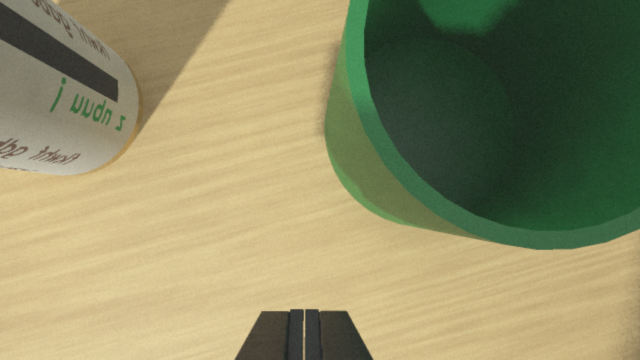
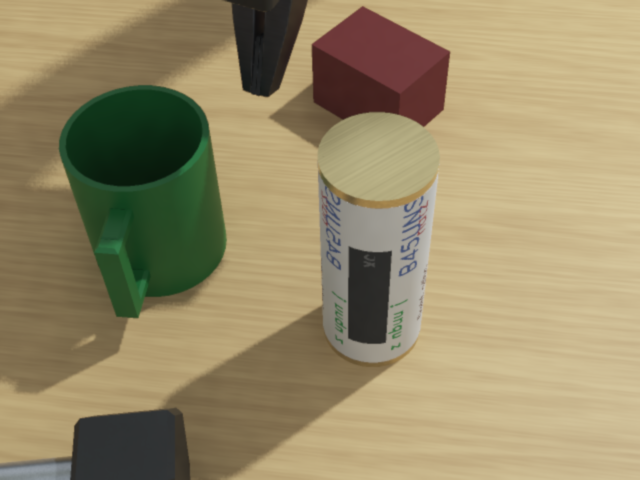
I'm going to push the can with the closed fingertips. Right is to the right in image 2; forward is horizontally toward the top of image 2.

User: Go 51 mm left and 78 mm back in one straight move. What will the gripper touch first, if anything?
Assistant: The mug
